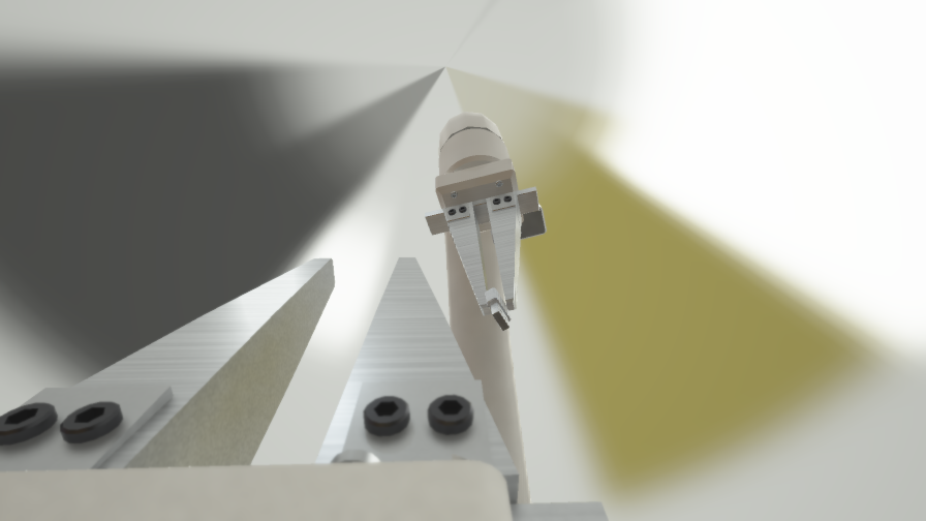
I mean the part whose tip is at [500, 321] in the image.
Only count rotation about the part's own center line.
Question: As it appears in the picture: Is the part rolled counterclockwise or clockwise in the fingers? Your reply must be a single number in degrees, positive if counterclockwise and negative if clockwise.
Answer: +18
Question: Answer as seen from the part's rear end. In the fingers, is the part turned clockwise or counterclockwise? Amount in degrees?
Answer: Clockwise, 18 degrees
